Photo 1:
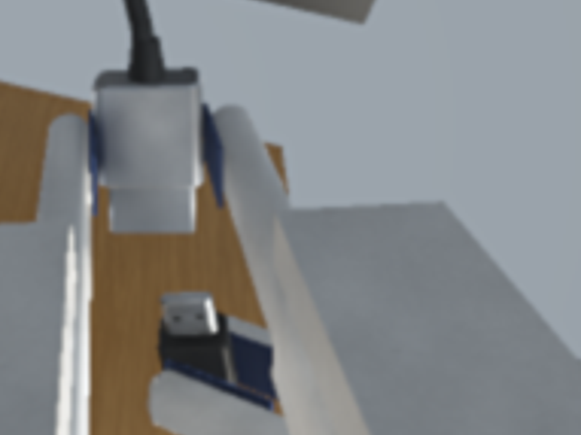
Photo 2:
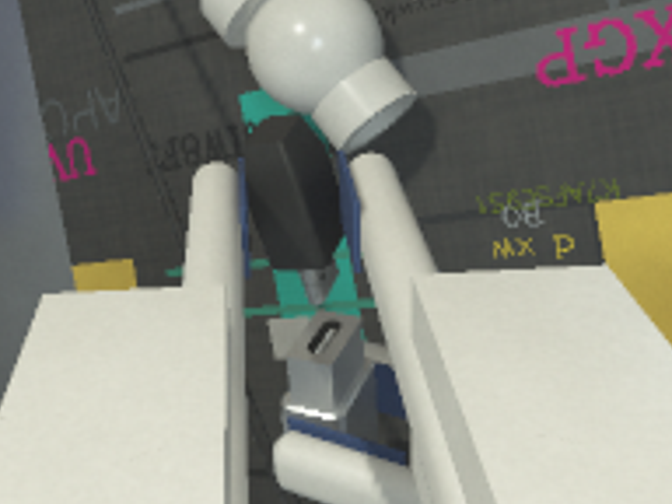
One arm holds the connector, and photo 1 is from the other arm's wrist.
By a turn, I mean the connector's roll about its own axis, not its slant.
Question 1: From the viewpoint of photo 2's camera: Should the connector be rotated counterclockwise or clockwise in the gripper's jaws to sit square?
Counterclockwise
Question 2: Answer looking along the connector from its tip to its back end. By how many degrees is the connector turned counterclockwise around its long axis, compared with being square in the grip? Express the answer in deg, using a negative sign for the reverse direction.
24.4
